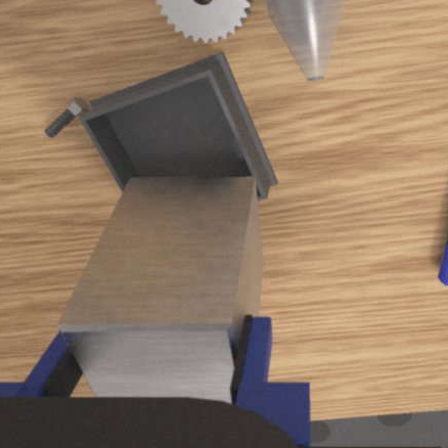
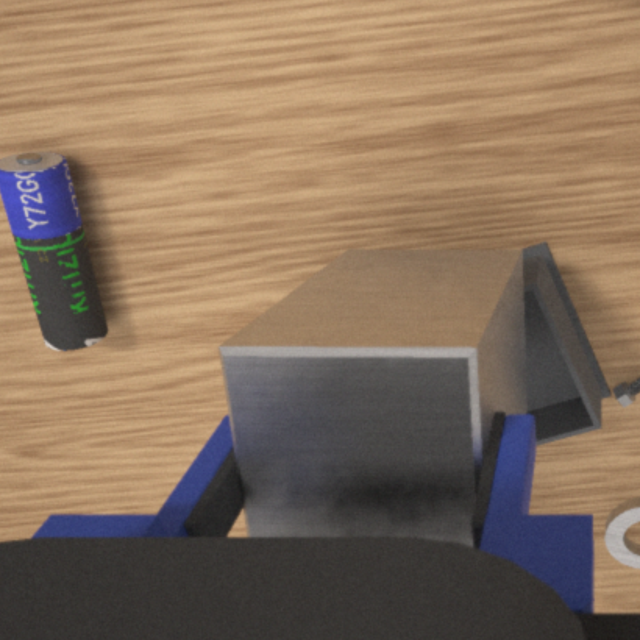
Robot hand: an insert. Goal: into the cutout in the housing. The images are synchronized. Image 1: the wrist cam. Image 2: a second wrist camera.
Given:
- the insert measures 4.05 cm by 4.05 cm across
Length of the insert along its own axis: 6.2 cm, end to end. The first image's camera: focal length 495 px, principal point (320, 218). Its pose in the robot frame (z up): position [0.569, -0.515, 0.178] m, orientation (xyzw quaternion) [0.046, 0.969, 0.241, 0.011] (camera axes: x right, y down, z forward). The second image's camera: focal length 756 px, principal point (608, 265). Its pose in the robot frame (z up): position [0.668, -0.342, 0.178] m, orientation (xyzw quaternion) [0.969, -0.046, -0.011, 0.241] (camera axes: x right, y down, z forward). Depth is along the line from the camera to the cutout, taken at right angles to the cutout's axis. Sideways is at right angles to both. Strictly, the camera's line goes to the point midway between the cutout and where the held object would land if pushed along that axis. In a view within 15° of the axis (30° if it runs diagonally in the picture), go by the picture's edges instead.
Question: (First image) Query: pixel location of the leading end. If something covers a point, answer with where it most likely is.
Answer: (202, 222)

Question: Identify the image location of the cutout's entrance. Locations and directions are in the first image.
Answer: (176, 159)

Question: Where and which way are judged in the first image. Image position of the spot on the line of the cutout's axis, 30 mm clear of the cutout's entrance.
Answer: (150, 197)

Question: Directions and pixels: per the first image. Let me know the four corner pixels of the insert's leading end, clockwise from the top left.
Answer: (135, 178), (252, 177), (261, 260), (159, 261)

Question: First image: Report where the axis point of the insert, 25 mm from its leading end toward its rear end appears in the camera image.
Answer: (188, 273)

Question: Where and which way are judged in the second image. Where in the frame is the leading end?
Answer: (441, 329)

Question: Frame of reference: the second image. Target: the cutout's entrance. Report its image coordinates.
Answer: (485, 384)

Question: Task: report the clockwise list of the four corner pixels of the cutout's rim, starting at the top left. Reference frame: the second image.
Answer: (368, 339), (532, 289), (594, 425), (443, 466)

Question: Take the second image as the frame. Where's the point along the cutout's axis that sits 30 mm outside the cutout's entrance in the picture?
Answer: (465, 464)

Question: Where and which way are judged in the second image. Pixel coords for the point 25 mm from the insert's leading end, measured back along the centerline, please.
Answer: (414, 372)

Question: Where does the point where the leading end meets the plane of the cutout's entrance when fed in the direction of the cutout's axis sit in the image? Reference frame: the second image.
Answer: (446, 315)

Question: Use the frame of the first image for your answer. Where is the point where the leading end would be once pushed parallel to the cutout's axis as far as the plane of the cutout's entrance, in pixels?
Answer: (206, 214)

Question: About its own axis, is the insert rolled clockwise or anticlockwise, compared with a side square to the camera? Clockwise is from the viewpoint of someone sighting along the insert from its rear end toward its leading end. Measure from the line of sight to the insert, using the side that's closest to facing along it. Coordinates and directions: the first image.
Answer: anticlockwise

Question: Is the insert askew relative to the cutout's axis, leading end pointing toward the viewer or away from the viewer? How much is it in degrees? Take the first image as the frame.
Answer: toward, 10 deg

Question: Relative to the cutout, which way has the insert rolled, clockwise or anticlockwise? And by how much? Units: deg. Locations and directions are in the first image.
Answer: clockwise, 19 deg

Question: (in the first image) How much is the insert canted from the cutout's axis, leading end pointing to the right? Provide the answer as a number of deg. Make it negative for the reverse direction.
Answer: -7

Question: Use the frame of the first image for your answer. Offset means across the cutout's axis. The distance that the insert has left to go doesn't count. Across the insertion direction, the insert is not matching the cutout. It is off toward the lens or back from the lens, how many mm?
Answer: Back from the lens, 13.5 mm.

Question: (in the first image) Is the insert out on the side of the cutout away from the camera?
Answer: Yes
